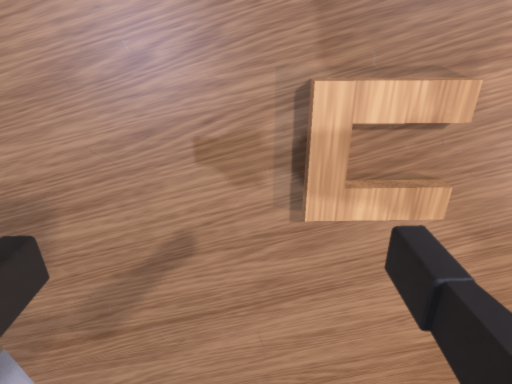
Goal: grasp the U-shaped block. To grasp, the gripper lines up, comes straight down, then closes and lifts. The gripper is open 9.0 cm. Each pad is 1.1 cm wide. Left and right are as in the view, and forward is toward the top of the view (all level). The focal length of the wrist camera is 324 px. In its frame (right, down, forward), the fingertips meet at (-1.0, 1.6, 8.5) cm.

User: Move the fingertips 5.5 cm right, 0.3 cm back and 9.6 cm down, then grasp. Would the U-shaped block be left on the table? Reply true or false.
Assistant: false
